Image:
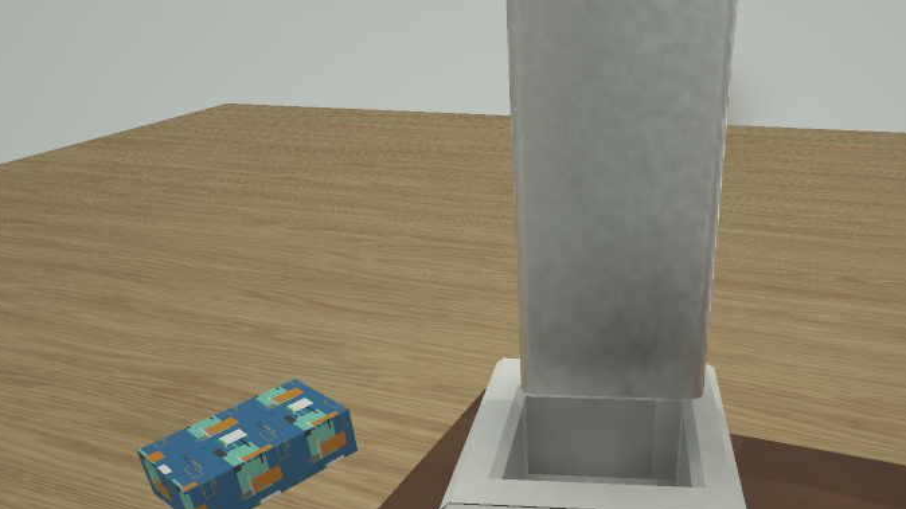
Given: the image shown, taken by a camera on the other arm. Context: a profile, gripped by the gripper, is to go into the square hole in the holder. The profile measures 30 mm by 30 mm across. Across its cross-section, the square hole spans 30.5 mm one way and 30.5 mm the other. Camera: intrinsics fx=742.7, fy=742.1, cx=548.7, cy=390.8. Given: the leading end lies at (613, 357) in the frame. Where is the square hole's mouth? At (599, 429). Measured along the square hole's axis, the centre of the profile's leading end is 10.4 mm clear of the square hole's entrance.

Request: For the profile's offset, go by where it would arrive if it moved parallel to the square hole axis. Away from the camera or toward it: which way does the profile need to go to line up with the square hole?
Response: toward
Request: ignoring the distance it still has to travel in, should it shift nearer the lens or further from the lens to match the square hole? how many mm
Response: nearer the lens, 7.9 mm
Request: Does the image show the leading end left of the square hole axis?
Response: No
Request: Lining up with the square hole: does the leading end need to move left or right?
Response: Left
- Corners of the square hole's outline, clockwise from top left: (525, 388), (682, 393), (693, 481), (500, 473)
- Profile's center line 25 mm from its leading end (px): (616, 220)
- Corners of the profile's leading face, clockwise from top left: (539, 324), (691, 328), (704, 399), (519, 393)
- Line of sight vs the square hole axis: 60°
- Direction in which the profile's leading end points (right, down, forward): [0.02, 0.89, 0.46]
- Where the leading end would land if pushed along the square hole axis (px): (611, 408)
